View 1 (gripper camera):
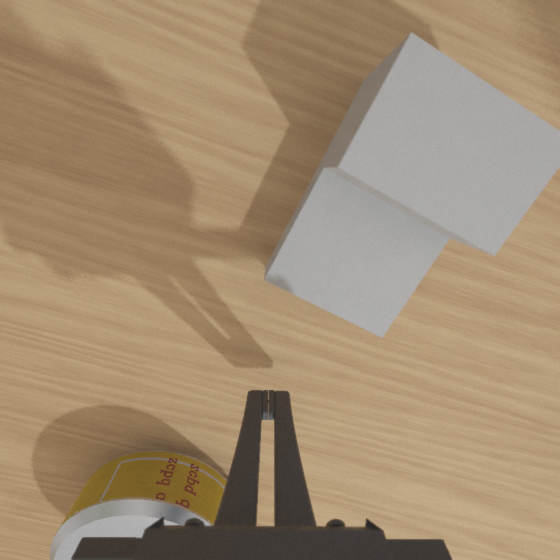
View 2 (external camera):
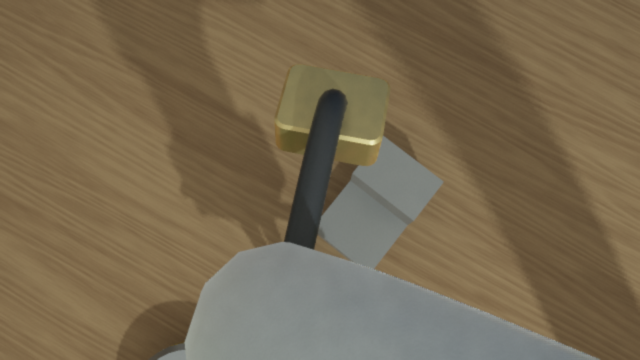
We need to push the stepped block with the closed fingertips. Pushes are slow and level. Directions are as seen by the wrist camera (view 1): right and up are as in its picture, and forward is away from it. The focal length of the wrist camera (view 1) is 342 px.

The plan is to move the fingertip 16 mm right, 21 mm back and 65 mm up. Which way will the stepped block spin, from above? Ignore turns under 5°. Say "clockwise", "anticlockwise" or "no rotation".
clockwise

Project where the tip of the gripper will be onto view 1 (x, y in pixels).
(307, 244)
